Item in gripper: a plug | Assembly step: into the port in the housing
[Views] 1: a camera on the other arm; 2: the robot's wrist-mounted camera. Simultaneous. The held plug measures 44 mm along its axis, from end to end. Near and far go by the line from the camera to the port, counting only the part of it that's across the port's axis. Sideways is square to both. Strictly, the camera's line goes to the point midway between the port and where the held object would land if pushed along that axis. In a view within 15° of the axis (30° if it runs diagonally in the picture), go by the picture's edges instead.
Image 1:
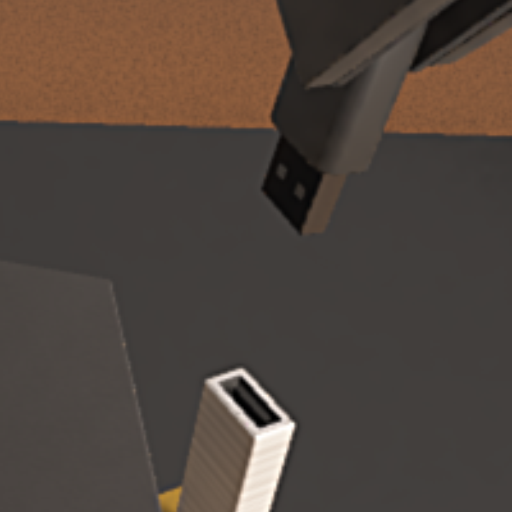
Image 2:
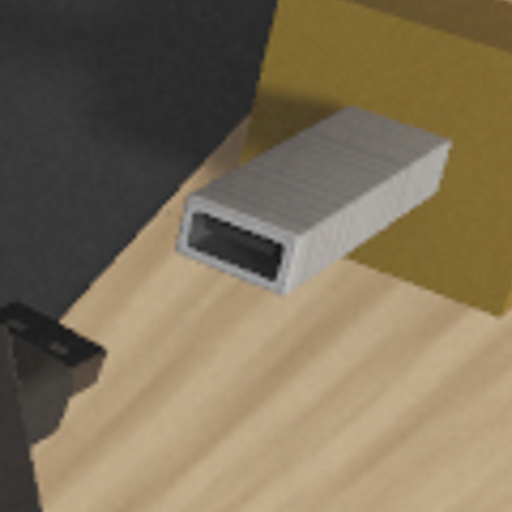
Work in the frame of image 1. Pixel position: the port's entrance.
[249, 401]
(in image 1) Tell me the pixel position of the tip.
[291, 211]
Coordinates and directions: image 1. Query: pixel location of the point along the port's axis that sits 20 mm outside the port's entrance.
[272, 312]
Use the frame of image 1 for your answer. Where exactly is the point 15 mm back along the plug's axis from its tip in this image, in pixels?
[323, 126]
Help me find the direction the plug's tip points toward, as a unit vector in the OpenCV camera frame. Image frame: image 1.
[-0.16, 0.73, 0.66]
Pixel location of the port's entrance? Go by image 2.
[234, 245]
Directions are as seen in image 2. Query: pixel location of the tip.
[56, 341]
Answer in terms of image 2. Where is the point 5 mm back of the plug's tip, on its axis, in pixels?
[33, 353]
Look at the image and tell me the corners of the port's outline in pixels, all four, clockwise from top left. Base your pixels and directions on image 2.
[194, 208], [286, 244], [276, 282], [185, 246]
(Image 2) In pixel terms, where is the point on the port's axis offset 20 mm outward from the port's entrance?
[155, 294]
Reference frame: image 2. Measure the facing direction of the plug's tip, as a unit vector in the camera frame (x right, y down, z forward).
[0.56, -0.27, 0.78]
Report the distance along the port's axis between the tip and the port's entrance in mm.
39.0 mm
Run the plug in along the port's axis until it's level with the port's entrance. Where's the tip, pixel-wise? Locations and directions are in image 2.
[224, 240]
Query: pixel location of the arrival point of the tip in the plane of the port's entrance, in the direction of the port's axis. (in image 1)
[244, 395]
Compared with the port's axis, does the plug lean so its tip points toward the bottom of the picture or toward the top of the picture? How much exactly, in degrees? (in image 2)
2° down
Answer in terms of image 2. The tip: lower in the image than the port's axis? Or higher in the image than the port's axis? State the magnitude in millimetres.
1.2 mm higher
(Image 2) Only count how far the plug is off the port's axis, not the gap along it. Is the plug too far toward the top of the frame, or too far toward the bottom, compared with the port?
Too far toward the top
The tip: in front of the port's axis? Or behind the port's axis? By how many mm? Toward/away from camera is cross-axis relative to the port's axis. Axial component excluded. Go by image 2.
0.9 mm behind
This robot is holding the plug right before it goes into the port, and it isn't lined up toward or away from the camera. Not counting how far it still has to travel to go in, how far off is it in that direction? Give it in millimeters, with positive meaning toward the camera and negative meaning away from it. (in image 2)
-0.9 mm
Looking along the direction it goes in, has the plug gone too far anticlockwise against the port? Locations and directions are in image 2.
No
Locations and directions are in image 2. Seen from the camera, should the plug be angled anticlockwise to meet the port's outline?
Yes
